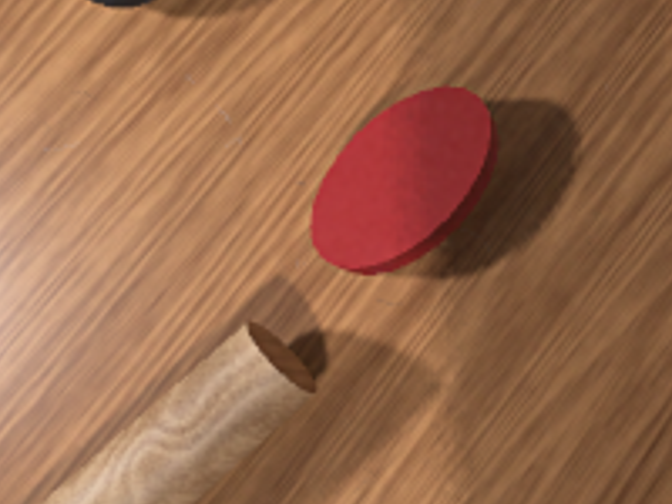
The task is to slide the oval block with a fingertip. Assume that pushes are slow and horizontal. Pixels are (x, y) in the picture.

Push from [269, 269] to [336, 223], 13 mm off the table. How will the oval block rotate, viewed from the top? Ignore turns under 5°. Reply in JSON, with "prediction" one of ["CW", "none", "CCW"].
{"prediction": "none"}
